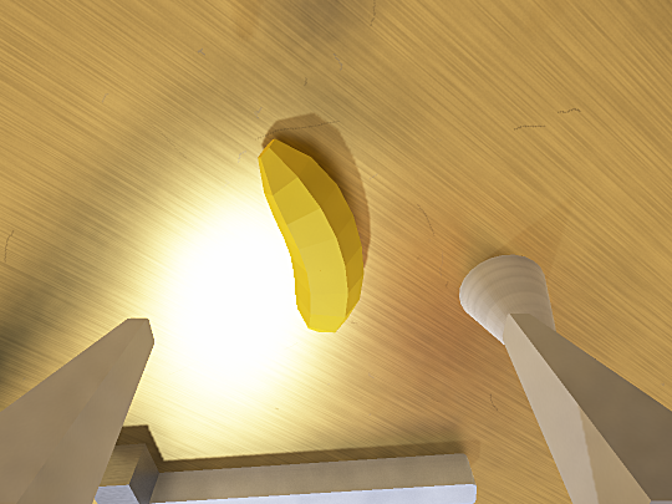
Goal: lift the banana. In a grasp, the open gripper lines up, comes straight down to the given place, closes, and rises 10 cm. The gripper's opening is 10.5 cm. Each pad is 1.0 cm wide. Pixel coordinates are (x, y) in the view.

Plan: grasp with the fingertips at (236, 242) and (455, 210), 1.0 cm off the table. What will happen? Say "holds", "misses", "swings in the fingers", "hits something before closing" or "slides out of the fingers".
holds
